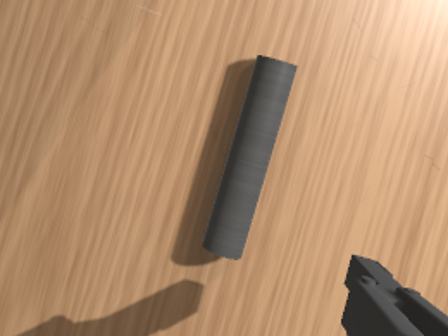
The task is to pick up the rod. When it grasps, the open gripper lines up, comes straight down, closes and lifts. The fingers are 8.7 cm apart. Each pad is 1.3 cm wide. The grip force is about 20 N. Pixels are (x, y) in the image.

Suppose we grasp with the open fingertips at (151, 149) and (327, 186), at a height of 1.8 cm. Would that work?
No
